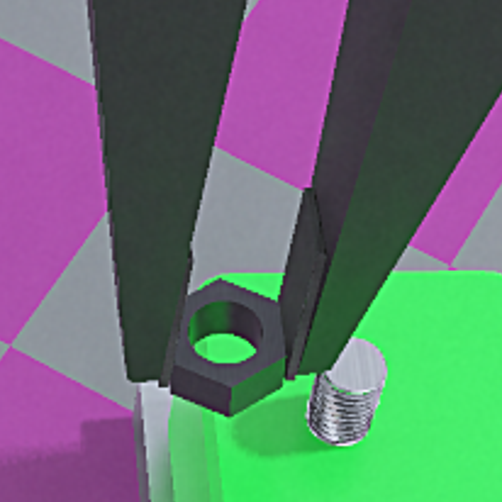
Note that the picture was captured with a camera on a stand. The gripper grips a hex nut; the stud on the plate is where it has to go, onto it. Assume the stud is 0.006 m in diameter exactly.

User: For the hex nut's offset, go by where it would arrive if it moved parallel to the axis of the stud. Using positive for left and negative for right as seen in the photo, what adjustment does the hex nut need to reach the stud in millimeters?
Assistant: -10.8 mm
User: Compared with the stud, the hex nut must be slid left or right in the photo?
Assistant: Right
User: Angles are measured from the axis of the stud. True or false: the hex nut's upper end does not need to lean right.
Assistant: false
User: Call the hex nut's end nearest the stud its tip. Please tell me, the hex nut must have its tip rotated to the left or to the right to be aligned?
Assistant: To the left.
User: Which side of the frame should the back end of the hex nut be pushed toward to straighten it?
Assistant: Right
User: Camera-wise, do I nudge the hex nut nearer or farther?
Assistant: farther
